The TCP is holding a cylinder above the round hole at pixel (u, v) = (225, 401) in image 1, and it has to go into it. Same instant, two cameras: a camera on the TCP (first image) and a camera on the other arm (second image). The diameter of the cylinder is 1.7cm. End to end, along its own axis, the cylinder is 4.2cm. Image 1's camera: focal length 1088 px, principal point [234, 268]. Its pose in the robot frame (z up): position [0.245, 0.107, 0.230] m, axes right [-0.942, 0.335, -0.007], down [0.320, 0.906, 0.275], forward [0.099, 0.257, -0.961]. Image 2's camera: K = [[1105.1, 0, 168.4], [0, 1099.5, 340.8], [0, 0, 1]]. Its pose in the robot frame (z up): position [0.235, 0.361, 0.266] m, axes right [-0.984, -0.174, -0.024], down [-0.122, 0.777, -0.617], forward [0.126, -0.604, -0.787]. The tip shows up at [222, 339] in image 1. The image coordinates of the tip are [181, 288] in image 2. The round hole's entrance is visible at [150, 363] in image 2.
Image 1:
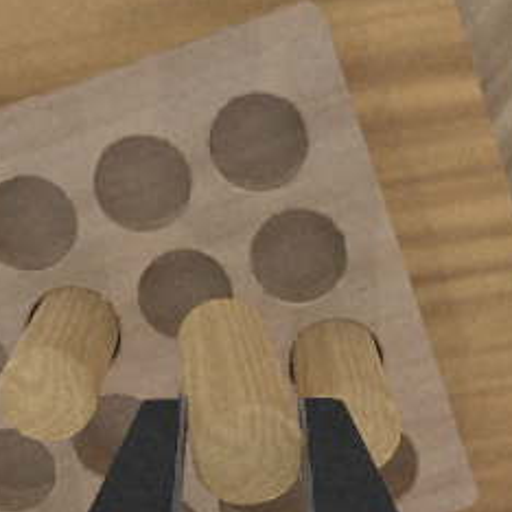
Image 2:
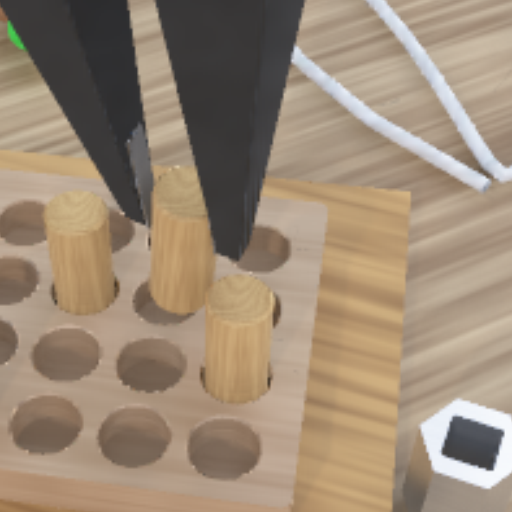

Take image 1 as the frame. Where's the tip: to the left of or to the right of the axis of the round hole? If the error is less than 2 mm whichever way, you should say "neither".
neither

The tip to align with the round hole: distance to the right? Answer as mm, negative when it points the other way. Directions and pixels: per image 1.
+1.0

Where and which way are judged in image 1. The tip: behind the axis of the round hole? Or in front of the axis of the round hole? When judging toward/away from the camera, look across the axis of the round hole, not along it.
In front

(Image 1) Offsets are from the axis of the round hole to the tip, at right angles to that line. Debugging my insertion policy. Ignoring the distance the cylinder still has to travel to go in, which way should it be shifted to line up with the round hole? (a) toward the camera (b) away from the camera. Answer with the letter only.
b

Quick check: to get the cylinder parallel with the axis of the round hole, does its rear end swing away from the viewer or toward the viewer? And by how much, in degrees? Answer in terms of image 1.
Toward, 5 degrees

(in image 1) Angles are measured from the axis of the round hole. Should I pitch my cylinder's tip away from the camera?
Yes.
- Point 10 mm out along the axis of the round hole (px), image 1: [224, 422]
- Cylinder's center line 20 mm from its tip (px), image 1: [234, 389]
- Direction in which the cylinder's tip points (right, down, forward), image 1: [-0.11, -0.36, 0.93]
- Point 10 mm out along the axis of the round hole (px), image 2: [149, 340]
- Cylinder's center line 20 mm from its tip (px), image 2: [184, 245]
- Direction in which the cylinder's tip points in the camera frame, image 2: [-0.03, 0.51, 0.86]
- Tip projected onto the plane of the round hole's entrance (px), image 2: [181, 318]
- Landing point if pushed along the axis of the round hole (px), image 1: [223, 317]

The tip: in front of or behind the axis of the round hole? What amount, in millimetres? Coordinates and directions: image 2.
Behind, 15.3 mm

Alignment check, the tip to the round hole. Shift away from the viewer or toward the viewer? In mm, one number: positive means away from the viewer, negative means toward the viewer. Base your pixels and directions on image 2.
-15.3
